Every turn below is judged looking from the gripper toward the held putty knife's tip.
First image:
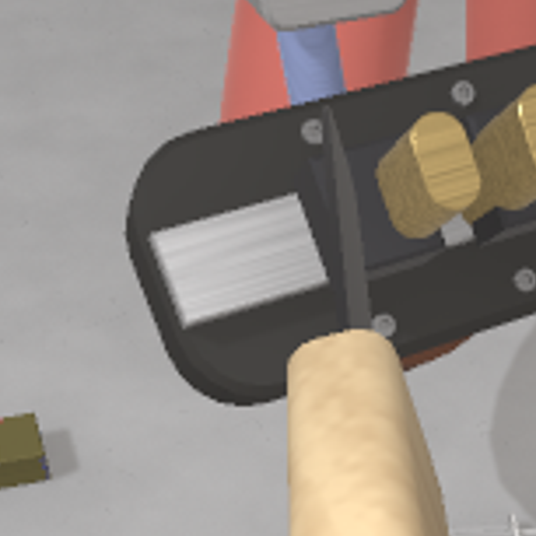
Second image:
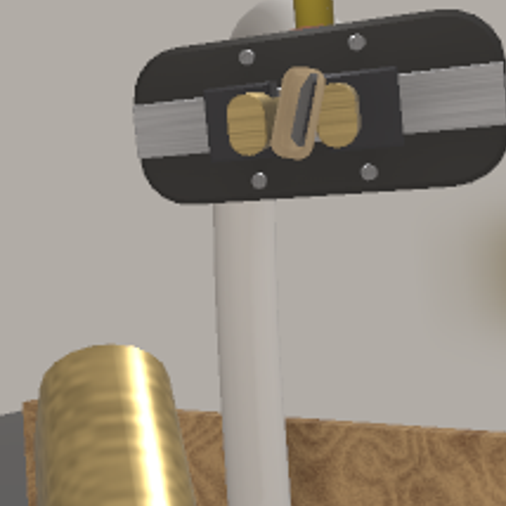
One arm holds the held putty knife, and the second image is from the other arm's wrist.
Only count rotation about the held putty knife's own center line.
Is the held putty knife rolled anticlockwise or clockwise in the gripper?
Anticlockwise
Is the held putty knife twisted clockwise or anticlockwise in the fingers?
Anticlockwise
